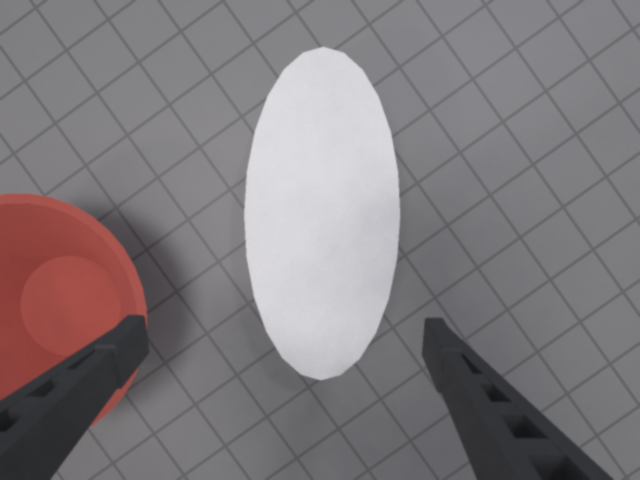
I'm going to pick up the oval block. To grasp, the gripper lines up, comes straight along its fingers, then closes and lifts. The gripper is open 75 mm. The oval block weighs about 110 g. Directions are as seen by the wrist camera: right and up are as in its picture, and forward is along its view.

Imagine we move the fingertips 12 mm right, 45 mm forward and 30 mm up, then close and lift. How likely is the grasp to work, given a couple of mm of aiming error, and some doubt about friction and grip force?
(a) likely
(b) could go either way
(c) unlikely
a

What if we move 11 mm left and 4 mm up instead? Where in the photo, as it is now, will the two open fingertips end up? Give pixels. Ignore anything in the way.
(108, 317) and (382, 320)

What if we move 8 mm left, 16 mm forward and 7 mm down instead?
(144, 344) and (382, 347)

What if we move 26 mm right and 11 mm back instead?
(233, 344) and (539, 347)

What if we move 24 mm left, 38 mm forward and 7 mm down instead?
(127, 329) and (329, 331)
